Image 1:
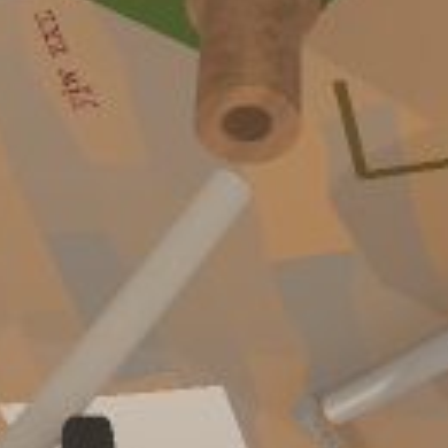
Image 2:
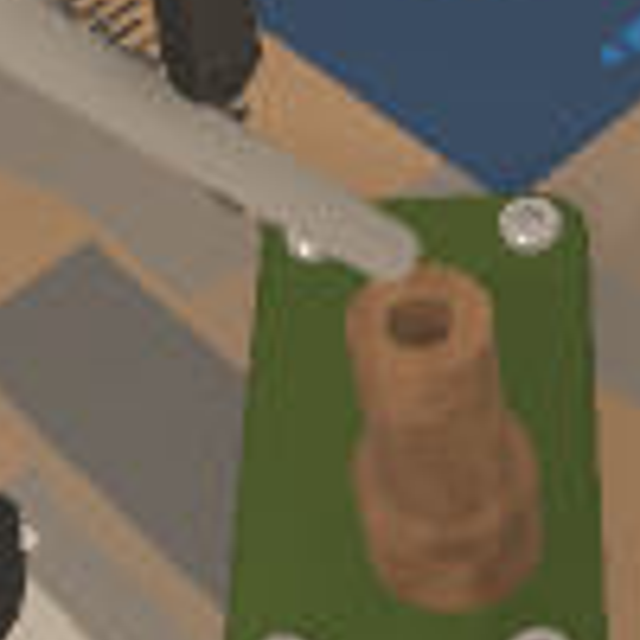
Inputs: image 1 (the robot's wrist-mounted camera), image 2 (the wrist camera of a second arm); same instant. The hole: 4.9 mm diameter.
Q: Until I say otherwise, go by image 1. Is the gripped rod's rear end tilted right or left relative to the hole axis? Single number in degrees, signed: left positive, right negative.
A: 29
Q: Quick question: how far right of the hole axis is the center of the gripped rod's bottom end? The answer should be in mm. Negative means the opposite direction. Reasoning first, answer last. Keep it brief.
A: Tip at [232, 185], hole at [247, 125]
Gap along the axis ≈ 8.2 mm
Pushed straight in, it lands at [235, 125]
Its miss has a component of 11.9 px left
Scale that way ≈ 10.17 px/mm
Offset = 11.9 / 10.17 = 1.2 mm
Answer: -1.2
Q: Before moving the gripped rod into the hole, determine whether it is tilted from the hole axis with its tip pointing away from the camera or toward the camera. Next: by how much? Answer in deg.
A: toward, 9°
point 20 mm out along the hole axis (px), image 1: [239, 283]
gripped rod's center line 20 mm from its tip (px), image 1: [109, 342]
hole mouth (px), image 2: [418, 319]
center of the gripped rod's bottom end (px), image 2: [391, 253]
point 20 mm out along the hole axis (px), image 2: [387, 128]
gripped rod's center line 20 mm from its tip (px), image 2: [238, 164]
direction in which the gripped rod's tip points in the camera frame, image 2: [0.37, 0.38, 0.85]
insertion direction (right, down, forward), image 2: [0.02, 0.74, 0.67]
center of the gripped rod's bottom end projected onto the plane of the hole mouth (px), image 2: [404, 326]
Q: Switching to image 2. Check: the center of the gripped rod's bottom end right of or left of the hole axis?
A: left
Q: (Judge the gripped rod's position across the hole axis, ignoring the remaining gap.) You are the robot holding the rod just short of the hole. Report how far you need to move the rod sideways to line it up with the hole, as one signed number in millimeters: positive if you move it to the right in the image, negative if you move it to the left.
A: +1.1 mm
